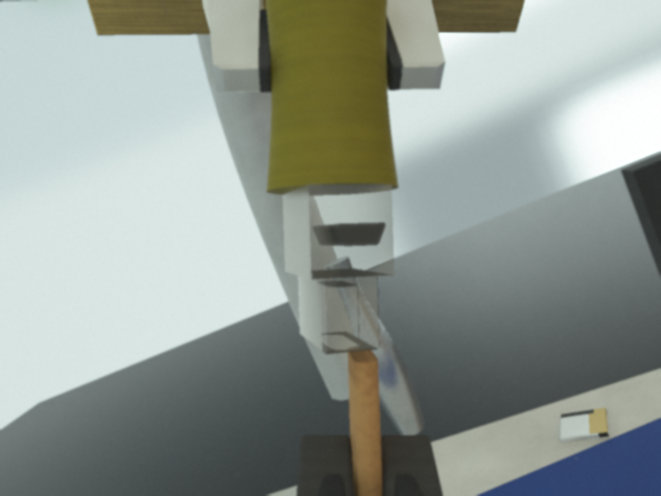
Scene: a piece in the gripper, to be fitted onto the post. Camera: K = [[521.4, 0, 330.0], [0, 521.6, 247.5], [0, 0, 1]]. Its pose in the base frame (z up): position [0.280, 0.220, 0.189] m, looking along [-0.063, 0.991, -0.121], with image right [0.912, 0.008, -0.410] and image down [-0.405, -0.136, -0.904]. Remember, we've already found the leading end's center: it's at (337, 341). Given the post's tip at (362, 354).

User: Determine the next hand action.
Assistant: Twist the piece 11° clockwise, as seen from its rear end. Move the piece 3.9 mm right. Then slide it straight on.

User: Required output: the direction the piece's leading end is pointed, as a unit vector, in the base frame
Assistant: [-0.38, -0.11, -0.92]

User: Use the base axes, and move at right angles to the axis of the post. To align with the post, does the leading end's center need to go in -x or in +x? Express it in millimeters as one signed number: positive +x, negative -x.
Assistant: 3.6

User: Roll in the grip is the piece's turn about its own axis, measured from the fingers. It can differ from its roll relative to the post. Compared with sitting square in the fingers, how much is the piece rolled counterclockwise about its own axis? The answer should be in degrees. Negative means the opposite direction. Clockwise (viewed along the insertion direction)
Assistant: 11

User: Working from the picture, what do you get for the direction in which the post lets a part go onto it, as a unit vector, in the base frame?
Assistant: [-0.38, -0.10, -0.92]

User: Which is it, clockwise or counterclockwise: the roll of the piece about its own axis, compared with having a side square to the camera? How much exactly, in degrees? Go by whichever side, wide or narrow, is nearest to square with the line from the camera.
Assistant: Counterclockwise, 16°

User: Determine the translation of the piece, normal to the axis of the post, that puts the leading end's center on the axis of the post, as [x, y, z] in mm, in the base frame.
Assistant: [3.6, -0.5, -1.4]
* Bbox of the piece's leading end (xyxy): [299, 330, 381, 355]
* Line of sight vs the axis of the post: 76°
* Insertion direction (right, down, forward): [0.03, 1.00, 0.04]
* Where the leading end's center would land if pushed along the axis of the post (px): (337, 354)
